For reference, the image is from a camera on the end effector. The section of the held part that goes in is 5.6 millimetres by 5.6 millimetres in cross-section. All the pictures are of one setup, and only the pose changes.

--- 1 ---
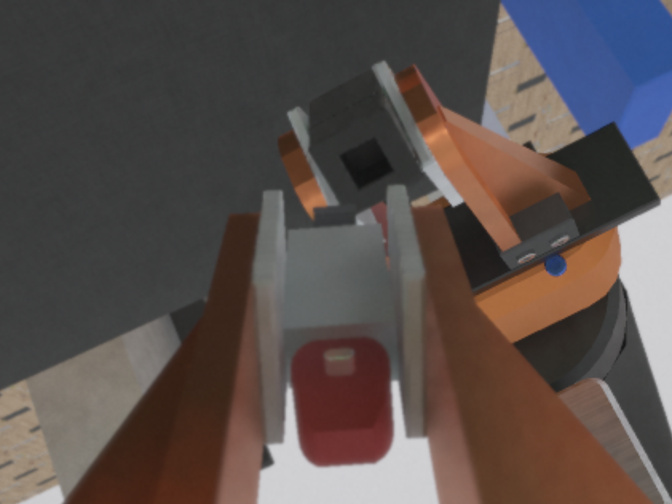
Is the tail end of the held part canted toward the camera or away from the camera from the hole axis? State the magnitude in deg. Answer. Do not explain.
10° away
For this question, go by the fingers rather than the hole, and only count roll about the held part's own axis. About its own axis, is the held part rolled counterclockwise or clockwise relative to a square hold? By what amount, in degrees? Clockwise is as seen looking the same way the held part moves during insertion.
2° counterclockwise
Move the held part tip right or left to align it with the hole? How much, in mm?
5.0 mm right
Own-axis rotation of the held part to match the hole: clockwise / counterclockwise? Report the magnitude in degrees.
25° counterclockwise
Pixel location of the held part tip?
(335, 222)
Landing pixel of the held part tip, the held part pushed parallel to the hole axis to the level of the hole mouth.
(334, 189)
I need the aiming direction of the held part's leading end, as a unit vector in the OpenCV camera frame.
[-0.02, -0.48, 0.88]

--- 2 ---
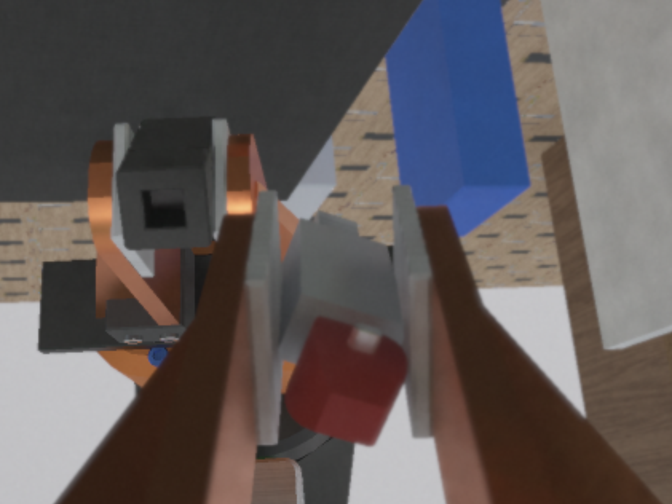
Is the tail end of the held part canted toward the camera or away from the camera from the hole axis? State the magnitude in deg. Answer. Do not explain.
1° away
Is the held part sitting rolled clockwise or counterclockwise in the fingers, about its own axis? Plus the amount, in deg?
23° clockwise
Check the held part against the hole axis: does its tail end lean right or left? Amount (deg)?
2° right
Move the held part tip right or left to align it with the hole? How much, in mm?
23.4 mm left
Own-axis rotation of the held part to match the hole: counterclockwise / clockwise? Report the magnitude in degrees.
23° counterclockwise
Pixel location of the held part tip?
(330, 232)
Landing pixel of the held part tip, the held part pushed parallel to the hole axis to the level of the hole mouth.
(328, 200)
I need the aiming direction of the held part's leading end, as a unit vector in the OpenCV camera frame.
[-0.05, -0.37, 0.93]

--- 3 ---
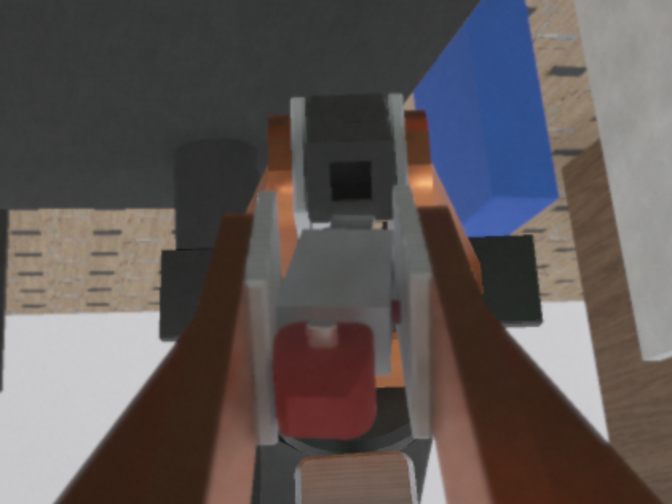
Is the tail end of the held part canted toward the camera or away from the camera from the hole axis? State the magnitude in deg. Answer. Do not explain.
2° away
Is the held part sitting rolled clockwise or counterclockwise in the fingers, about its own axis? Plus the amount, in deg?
0°
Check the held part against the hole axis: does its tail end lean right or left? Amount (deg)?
7° left
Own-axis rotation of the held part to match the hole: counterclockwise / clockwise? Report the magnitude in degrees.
0°
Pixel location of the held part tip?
(354, 233)
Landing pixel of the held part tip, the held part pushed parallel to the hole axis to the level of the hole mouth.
(351, 202)
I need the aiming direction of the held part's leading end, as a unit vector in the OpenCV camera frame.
[0.11, -0.36, 0.93]

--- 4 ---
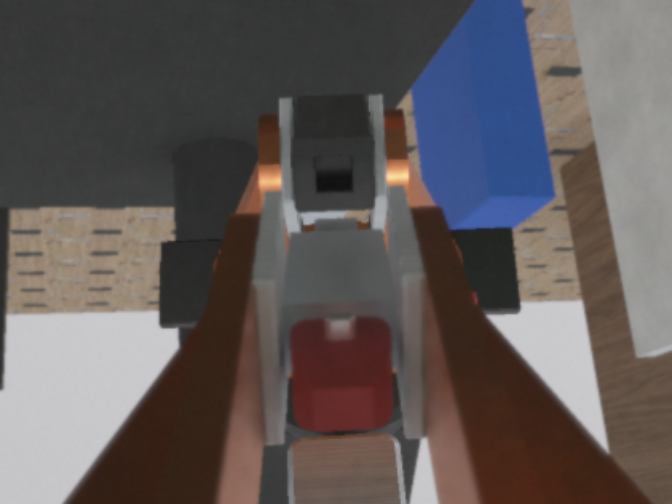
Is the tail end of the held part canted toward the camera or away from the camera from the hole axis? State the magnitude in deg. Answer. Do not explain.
0°
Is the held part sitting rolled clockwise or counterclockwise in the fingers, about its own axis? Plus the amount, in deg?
0°
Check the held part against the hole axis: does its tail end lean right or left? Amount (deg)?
0°
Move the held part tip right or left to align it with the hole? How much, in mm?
0.0 mm
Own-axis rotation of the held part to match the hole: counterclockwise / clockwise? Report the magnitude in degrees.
0°
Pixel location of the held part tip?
(336, 236)
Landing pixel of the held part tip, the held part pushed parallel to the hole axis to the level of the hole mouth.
(333, 174)
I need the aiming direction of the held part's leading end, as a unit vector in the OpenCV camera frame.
[-0.01, -0.33, 0.94]

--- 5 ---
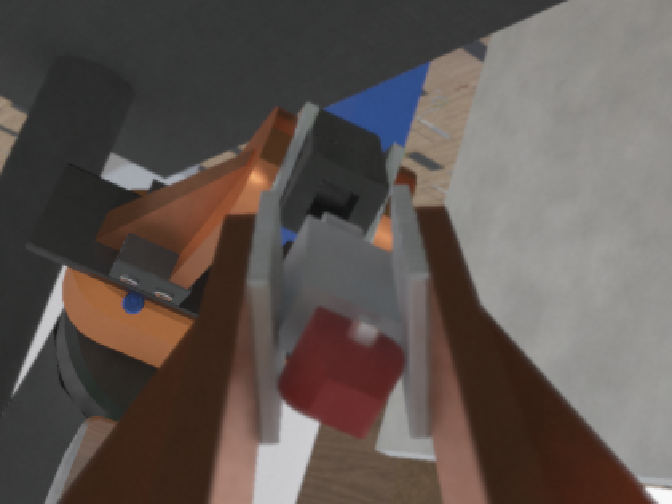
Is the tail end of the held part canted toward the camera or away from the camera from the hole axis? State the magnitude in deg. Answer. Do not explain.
0°
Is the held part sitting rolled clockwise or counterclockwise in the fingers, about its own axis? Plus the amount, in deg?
29° clockwise
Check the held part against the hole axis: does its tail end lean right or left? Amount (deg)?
0°
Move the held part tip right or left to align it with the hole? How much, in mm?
0.1 mm left
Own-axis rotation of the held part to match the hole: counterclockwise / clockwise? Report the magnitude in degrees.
0°
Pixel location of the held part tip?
(334, 236)
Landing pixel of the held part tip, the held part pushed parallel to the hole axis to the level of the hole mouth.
(333, 205)
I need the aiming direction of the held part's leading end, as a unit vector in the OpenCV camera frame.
[-0.02, -0.32, 0.95]
